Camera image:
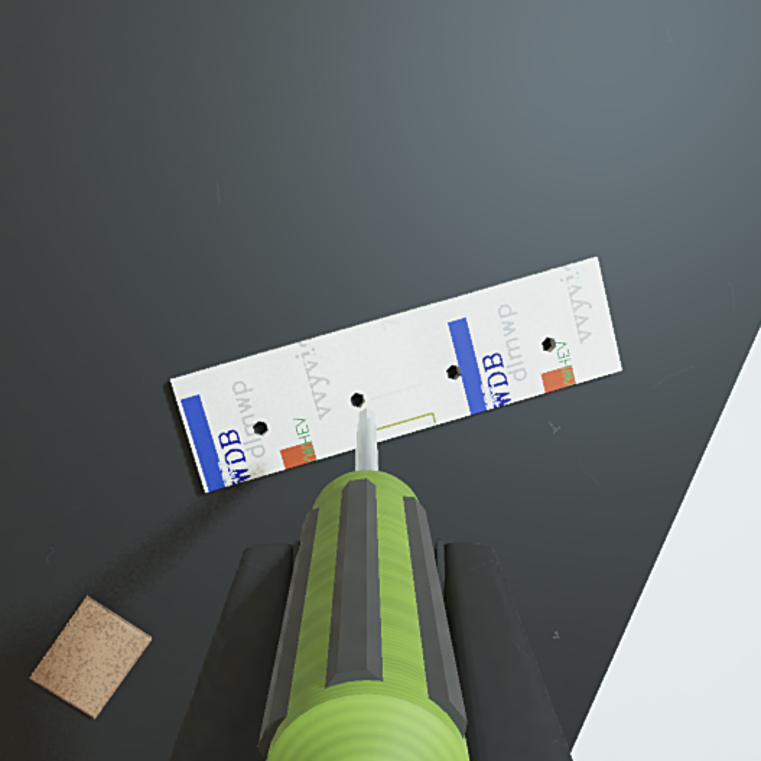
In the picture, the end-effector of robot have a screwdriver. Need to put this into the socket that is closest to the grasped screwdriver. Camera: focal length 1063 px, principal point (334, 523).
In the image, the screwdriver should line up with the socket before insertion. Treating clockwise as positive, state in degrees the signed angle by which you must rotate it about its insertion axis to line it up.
-14.5°
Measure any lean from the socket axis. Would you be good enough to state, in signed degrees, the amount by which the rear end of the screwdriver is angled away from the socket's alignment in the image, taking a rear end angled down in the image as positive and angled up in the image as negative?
+5.7°
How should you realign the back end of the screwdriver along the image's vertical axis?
Tilt it up
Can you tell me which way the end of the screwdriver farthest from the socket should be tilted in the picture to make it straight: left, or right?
Right
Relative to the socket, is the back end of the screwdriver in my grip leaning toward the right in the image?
No
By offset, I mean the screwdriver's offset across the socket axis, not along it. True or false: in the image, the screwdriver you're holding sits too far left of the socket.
True
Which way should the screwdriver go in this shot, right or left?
It should go right.
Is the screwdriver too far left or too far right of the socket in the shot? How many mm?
Left, 3.3 mm
